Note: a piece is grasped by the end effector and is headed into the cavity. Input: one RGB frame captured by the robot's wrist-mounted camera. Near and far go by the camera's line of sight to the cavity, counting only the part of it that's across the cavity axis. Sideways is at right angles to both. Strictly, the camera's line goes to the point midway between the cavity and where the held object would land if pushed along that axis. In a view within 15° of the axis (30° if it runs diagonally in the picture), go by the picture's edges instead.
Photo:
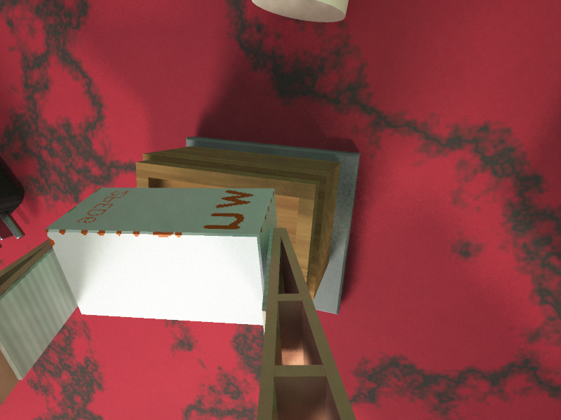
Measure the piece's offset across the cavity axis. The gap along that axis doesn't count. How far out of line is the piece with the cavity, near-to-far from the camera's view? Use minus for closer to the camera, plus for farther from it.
-3.6 mm

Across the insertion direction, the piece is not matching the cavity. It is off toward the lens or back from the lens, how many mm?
Toward the lens, 3.6 mm.

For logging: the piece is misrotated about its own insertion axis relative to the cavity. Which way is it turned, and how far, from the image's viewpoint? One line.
counterclockwise 4 degrees

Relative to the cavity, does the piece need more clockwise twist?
Yes.

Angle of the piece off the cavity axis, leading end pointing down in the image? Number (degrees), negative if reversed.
-16

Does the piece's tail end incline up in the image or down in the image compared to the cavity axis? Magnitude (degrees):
down, 16°
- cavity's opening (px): [218, 230]
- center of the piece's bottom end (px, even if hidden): [193, 228]
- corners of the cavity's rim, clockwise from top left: [148, 177], [299, 197], [291, 286], [150, 258]
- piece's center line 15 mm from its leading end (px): [172, 259]
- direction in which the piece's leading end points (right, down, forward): [0.13, -0.48, 0.87]
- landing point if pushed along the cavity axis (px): [218, 213]
